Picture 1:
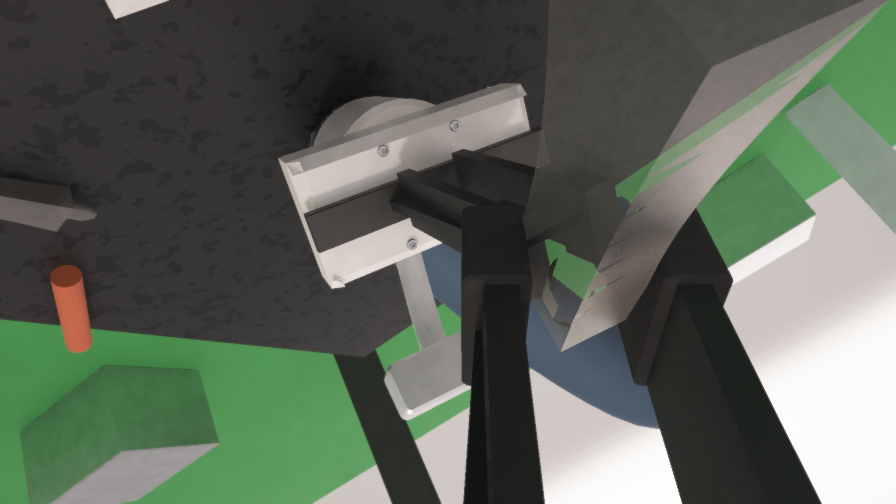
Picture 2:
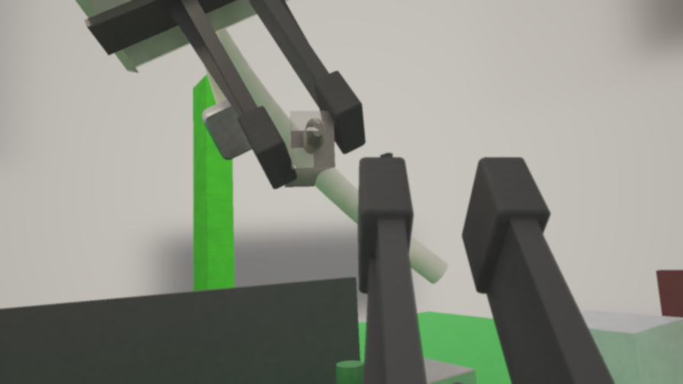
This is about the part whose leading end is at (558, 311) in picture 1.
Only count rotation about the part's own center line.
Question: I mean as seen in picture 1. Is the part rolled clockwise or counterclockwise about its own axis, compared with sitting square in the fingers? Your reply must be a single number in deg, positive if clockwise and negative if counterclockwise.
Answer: -26
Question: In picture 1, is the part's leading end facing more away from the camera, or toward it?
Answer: Away
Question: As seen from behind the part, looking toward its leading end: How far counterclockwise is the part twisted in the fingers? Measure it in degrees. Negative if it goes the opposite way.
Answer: 26
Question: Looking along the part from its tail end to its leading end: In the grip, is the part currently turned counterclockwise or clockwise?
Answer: Counterclockwise
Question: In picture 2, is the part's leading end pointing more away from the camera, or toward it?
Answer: Toward
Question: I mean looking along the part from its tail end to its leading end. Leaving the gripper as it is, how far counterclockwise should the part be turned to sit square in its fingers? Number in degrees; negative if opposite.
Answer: -26
